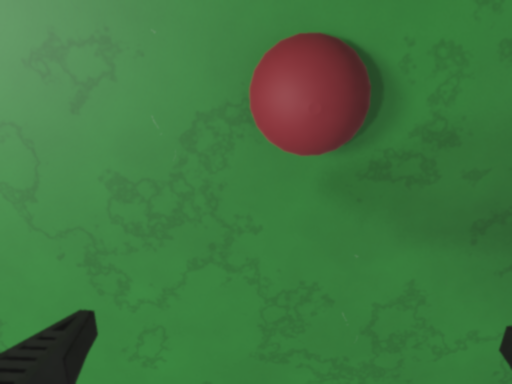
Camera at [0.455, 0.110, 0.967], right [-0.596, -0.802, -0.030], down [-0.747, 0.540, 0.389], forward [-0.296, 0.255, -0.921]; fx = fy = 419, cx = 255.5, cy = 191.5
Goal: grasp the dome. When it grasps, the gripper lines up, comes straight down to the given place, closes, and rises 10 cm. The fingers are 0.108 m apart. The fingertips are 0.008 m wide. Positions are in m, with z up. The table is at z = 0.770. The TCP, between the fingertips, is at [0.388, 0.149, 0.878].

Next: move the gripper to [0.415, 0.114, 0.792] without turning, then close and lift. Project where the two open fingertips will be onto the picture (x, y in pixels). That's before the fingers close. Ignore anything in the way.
[188, 103] and [449, 110]

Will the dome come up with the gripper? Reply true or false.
false

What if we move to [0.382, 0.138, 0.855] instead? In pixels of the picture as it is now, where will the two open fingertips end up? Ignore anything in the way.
[161, 272] and [506, 284]

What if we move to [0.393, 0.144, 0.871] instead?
[108, 286] and [500, 300]

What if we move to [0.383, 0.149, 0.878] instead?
[110, 335] and [510, 351]

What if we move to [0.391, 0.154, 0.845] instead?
[117, 259] and [436, 270]

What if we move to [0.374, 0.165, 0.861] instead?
[113, 337] and [447, 350]
